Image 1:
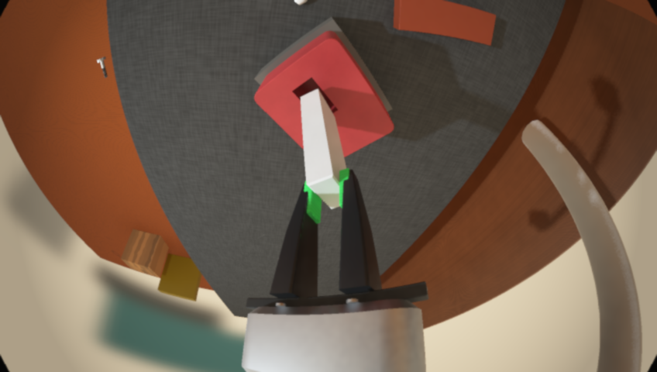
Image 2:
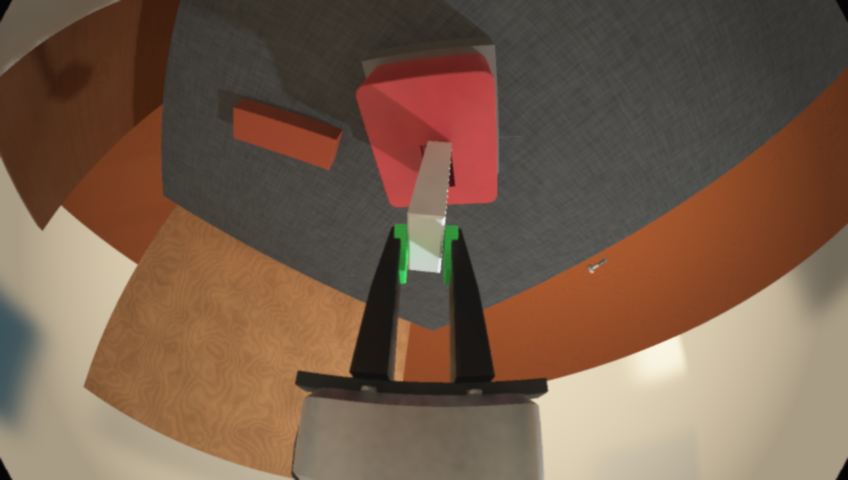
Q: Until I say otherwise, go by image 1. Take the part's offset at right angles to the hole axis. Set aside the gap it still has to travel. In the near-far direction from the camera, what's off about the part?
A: It's too far from the camera.

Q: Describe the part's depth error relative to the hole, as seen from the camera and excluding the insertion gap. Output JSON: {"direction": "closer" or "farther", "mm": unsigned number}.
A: {"direction": "farther", "mm": 4}

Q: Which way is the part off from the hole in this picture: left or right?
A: right

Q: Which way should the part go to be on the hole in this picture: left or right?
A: left

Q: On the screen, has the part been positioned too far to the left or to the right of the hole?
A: It has been positioned too far to the right.

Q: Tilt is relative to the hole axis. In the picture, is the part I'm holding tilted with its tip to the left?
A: Yes

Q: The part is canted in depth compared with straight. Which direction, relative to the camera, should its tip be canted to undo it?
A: Away from the camera

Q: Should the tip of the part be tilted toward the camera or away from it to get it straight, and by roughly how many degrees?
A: Away from the camera, 8°

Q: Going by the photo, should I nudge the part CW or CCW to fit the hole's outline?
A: Nudge it 10° CCW.

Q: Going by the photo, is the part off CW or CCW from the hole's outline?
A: It's off 10° CW.

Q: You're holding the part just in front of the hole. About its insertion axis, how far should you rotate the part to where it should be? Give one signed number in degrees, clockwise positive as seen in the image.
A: -10°
